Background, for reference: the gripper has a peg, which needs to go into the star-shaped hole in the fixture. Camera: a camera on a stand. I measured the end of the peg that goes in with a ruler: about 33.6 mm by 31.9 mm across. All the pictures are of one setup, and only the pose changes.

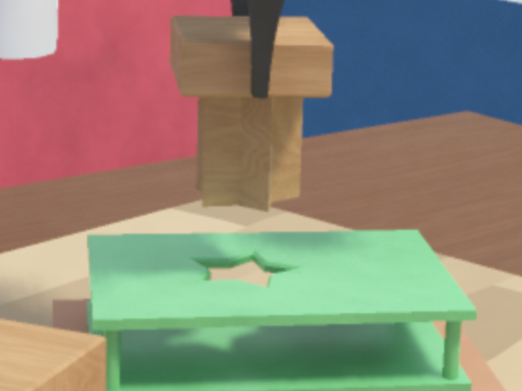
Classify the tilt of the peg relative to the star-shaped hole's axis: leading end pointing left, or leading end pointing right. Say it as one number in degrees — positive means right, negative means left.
0
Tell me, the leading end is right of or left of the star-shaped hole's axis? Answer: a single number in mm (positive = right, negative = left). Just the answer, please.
0
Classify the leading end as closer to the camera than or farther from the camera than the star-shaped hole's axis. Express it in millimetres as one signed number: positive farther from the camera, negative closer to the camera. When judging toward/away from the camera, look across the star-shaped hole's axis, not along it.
0
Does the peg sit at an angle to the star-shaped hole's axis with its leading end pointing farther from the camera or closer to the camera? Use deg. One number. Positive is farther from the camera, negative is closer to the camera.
0
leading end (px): (244, 197)
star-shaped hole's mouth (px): (242, 268)
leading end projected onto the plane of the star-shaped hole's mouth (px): (242, 268)
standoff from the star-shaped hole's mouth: 24 mm

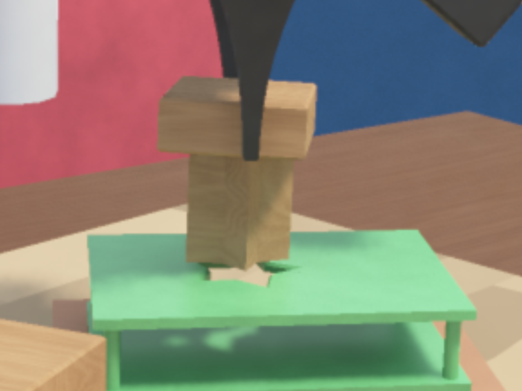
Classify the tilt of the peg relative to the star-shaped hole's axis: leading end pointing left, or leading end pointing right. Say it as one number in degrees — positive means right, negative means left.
-1
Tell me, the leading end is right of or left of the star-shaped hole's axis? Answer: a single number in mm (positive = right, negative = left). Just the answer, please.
-3
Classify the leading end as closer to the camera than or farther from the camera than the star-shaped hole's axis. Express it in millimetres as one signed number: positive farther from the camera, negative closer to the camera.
4
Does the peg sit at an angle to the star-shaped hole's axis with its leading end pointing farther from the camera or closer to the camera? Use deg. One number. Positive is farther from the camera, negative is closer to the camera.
-3
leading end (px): (234, 256)
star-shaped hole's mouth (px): (242, 268)
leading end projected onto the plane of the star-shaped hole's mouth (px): (234, 264)
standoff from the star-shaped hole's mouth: 3 mm

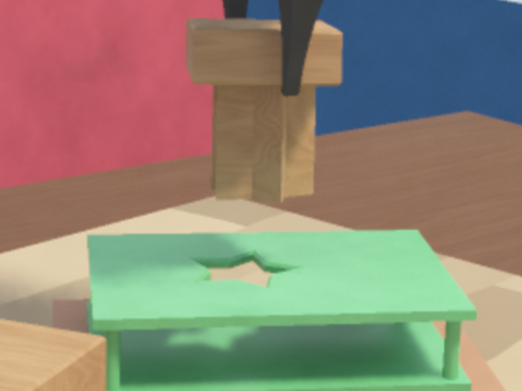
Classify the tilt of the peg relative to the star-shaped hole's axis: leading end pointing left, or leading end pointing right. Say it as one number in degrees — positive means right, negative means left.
1
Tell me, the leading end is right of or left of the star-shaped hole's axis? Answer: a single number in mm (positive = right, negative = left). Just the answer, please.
4
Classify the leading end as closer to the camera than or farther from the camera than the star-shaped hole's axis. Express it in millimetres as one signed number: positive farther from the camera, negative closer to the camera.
4
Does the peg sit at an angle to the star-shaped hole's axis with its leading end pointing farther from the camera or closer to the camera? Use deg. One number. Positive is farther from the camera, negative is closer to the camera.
-6
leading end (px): (258, 194)
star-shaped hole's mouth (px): (242, 268)
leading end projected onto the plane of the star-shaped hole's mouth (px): (256, 264)
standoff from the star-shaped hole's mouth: 24 mm

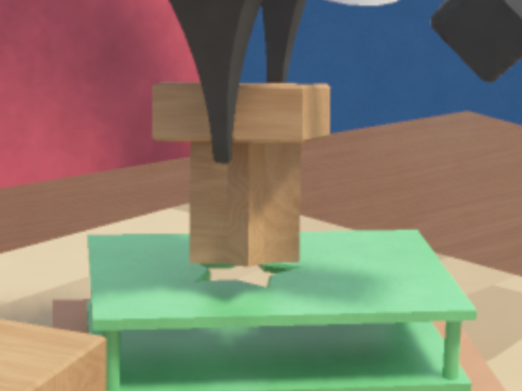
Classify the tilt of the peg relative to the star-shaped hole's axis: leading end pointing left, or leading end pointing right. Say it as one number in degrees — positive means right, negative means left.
1
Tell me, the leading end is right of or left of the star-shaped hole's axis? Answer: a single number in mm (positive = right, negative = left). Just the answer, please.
0
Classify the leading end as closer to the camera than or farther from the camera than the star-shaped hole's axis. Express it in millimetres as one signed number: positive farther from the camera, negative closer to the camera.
-19
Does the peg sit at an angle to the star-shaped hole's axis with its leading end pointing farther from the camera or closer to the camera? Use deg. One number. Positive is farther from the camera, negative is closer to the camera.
-11
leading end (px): (243, 260)
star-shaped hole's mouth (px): (242, 268)
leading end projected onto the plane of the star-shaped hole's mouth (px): (242, 287)
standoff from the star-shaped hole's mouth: 9 mm

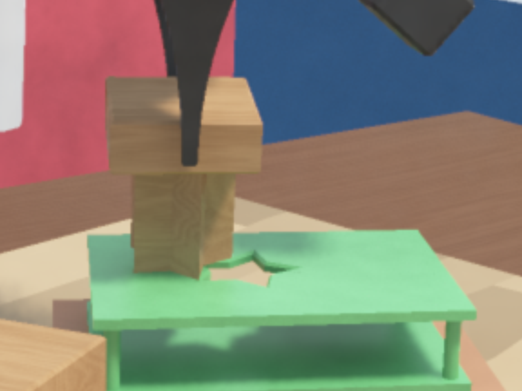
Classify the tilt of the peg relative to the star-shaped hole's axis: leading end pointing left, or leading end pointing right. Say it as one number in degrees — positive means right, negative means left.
-1
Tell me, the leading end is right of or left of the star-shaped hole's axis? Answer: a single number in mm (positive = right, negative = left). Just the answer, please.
-21
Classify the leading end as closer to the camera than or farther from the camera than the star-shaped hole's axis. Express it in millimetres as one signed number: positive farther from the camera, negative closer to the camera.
3
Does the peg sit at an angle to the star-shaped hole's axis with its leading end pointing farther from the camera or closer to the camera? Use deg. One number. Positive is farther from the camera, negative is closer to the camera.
6
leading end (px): (177, 258)
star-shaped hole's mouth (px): (242, 268)
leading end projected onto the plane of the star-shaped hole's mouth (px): (177, 264)
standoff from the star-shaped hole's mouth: 2 mm

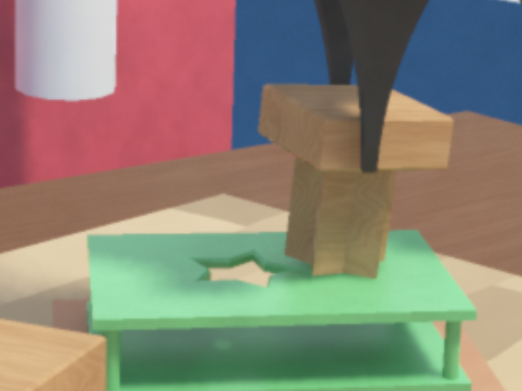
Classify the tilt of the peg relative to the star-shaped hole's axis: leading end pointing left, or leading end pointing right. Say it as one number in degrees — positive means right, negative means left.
-4
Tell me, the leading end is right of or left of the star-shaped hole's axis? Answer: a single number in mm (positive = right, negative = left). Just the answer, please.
31
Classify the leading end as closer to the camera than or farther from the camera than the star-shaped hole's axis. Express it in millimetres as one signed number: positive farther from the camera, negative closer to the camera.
5
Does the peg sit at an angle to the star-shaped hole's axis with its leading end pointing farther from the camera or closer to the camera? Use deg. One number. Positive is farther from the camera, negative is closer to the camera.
0
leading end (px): (337, 262)
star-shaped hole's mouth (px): (242, 268)
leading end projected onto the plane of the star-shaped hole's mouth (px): (337, 266)
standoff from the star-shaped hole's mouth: 1 mm
